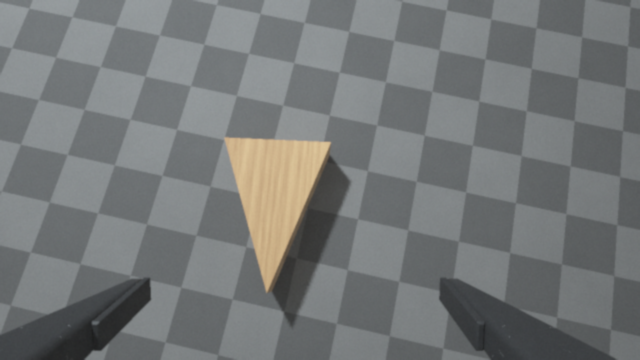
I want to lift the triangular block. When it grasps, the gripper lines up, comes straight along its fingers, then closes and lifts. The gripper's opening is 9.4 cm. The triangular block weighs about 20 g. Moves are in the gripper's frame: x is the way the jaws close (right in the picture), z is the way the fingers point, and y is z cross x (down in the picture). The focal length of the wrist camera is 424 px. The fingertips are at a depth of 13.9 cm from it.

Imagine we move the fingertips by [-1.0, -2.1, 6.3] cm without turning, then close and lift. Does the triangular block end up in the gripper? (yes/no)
yes
